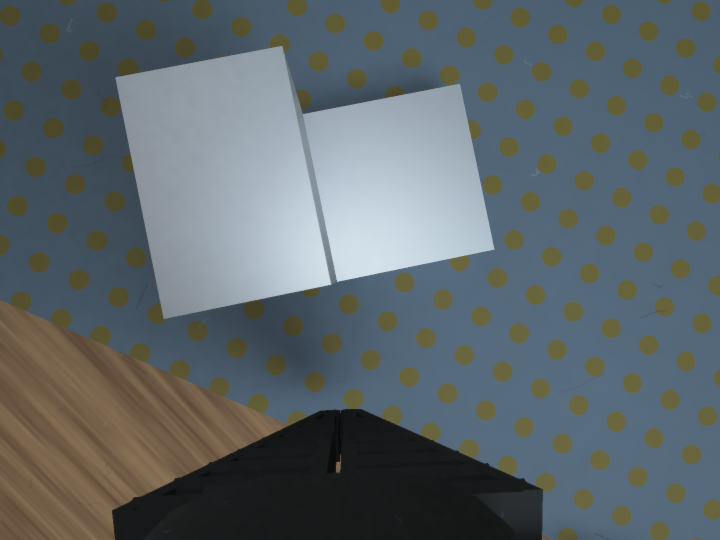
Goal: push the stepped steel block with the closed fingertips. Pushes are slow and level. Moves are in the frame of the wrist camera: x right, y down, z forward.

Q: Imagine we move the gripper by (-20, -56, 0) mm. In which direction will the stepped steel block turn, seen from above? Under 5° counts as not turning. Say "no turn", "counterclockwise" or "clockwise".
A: clockwise
